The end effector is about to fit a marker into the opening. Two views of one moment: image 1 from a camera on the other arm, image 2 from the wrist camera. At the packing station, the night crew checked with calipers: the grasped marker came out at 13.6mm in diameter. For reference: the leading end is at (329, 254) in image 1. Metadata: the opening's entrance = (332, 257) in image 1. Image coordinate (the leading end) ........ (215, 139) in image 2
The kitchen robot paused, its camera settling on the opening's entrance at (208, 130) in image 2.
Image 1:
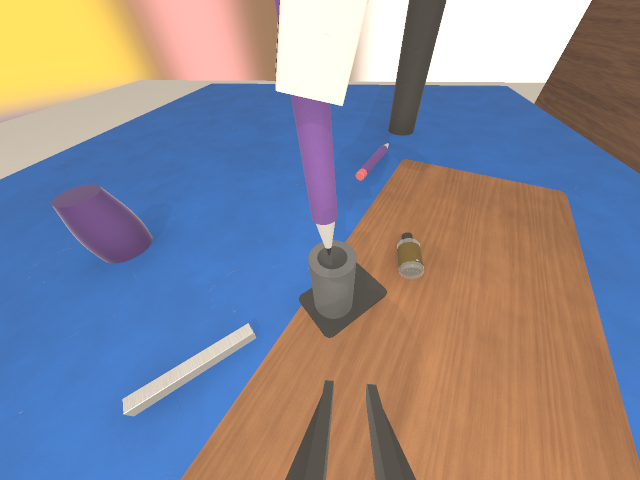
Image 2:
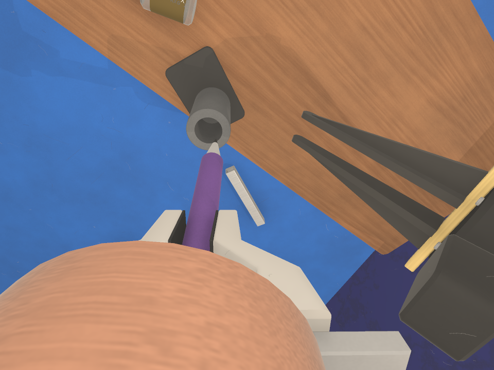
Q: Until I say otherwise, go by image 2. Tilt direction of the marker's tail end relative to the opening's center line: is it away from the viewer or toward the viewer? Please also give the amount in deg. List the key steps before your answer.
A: If it were straight, the marker would be seen about 25° from end-on
It's seen about 28° from end-on
Its tail end leans 28 - 25 = 3° away from the viewer, so its leading end points toward the viewer
Answer: 3° away
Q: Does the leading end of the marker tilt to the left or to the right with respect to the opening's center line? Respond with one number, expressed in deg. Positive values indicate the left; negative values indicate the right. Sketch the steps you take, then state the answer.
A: Leading end at (215, 139)
50 mm back along its center line: (209, 181)
If it were straight, that would be at (212, 177)
The difference has a component of 2.6 px to the left
At about 1.81 px/mm, that's 2.6 / 1.81 = 1.4 mm
Its tail end leans asin(1.4 / 50) = 2° that way, so its leading end points to the right
Answer: -2
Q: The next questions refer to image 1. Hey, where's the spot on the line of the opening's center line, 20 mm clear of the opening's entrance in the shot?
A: (331, 235)
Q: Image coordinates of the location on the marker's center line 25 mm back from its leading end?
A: (325, 223)
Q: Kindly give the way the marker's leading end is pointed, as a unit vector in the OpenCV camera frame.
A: [0.08, 0.70, 0.71]
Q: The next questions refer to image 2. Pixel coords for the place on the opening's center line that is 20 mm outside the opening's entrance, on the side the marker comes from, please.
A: (206, 142)
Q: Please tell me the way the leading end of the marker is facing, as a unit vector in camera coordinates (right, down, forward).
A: [-0.01, -0.60, 0.80]
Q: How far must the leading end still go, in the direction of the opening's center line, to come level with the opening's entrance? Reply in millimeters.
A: 9.6 mm
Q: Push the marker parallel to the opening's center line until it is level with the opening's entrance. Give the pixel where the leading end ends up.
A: (216, 134)
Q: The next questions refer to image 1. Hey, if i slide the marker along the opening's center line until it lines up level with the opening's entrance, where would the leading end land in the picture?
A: (329, 264)
